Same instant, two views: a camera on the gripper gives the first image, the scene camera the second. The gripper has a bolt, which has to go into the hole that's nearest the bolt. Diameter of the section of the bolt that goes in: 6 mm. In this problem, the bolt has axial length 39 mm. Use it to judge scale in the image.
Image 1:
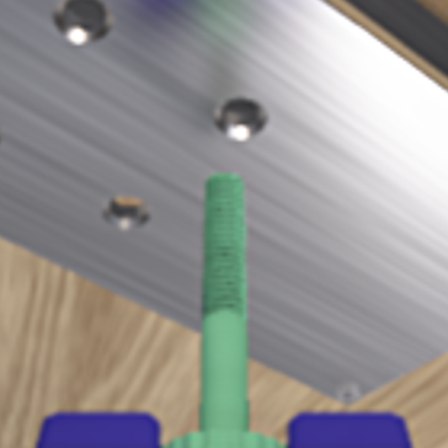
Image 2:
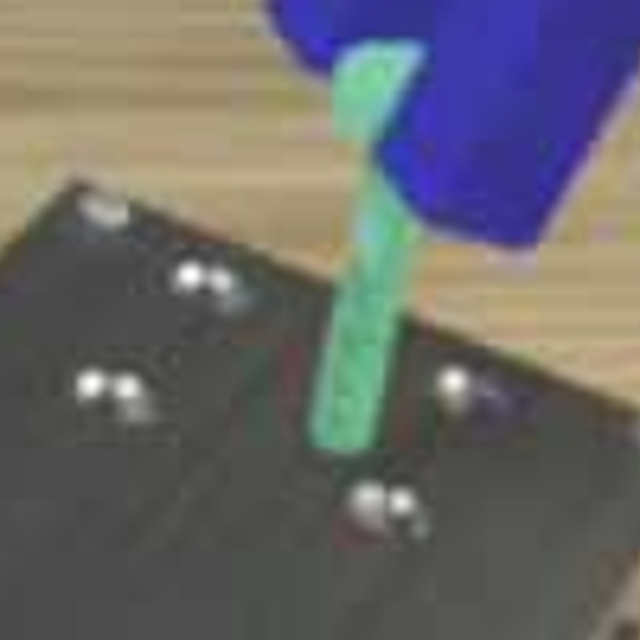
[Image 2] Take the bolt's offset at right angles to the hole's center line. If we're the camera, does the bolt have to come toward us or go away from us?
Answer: away from us

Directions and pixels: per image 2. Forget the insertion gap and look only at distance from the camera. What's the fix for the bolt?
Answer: Move it away from the camera.

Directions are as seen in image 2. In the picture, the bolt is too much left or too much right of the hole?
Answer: Too much left

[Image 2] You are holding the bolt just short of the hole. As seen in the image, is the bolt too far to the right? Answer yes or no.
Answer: No

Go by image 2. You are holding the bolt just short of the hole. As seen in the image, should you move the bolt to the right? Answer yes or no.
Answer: Yes

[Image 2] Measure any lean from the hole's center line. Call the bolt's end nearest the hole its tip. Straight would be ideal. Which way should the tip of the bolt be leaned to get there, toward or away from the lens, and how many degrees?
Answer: Toward the lens, 3°

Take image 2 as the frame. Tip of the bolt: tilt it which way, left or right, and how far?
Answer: 5° to the left

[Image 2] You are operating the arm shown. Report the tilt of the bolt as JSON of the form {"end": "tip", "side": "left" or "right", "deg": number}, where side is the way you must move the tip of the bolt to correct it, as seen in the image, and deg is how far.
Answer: {"end": "tip", "side": "left", "deg": 5}

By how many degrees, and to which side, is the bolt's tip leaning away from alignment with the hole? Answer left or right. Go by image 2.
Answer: 5 degrees, right
